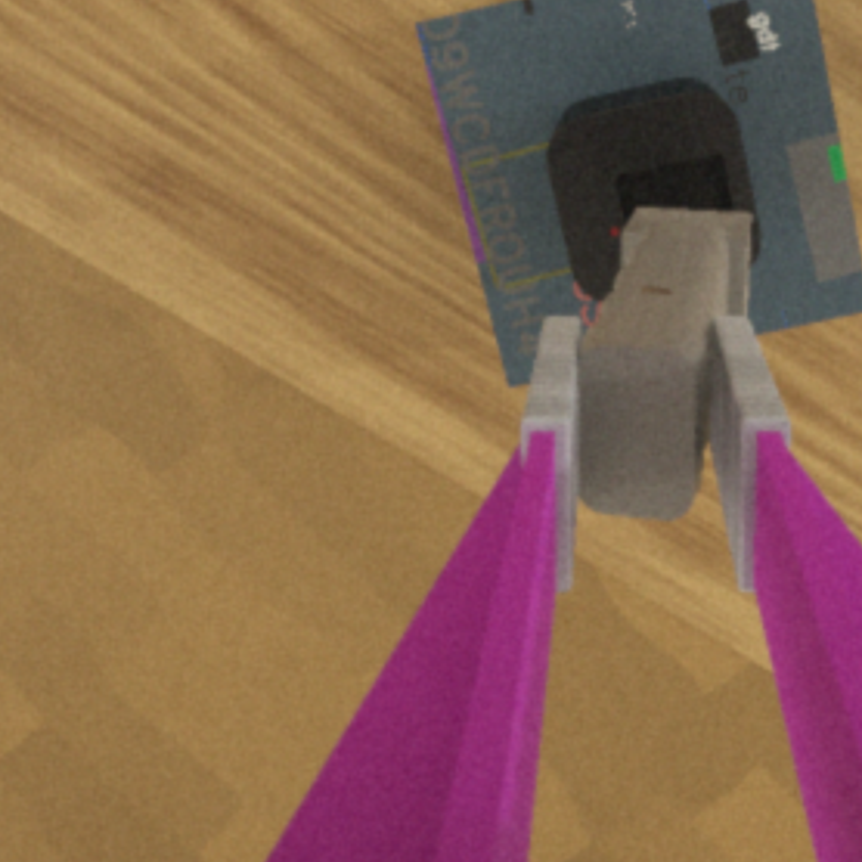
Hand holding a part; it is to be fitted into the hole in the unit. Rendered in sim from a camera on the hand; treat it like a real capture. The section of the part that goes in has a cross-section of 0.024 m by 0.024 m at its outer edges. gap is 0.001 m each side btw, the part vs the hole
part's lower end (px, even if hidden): [693, 263]
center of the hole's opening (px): [679, 217]
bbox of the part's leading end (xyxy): [639, 208, 748, 317]
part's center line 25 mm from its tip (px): [680, 301]

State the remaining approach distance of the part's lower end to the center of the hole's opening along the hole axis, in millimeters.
Hard to tell from nearly end-on: roughly 21 to 47 mm. A side view would help.
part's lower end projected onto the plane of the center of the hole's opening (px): [684, 233]
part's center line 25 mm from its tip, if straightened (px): [702, 296]

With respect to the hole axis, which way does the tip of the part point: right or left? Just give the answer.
right

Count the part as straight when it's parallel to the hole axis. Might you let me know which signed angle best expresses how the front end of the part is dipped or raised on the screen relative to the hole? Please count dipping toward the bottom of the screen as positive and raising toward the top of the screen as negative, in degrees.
-3°

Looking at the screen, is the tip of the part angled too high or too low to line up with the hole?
Too high

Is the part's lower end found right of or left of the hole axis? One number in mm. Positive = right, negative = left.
1.3

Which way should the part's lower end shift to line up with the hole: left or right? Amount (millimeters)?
1.3 mm left

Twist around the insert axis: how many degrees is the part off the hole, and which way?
13°, clockwise

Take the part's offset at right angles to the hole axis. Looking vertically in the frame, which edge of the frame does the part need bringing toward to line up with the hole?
The top edge

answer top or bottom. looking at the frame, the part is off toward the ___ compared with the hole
bottom
